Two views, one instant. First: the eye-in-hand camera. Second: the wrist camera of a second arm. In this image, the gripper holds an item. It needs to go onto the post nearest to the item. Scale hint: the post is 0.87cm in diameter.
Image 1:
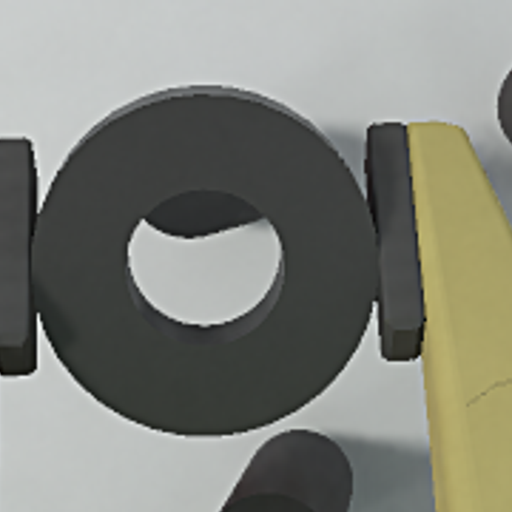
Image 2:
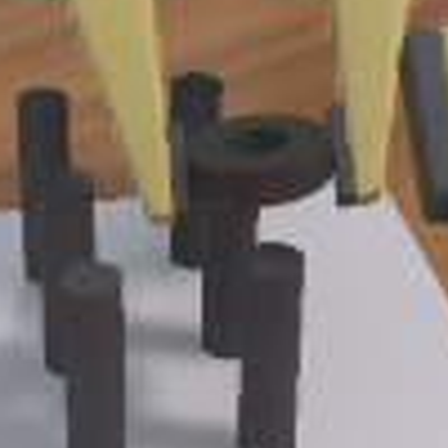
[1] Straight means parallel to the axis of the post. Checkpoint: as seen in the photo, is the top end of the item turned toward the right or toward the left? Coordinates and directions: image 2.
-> left

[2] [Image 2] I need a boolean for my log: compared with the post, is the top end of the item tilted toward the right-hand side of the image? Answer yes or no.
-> no
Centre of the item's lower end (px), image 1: (204, 251)

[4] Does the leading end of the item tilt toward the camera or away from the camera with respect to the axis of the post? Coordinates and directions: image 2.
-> Toward

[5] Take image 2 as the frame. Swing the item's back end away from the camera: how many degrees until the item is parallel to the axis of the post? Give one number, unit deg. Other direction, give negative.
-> -8
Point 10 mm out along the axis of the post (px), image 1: (170, 171)
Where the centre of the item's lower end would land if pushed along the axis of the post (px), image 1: (220, 245)
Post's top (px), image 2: (274, 258)
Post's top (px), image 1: (189, 171)
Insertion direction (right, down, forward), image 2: [0.03, 0.85, 0.53]

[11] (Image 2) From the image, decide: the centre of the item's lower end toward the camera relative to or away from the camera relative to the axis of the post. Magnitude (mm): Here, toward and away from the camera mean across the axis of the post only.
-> Away, 4.6 mm

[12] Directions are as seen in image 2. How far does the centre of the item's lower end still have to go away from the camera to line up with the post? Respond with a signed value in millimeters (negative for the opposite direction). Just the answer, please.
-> -4.6
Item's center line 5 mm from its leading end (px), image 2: (257, 145)
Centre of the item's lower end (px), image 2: (260, 178)
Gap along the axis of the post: 10.2 mm
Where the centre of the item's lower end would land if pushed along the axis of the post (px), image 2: (258, 239)
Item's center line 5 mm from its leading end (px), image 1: (204, 266)
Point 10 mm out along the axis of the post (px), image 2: (276, 198)
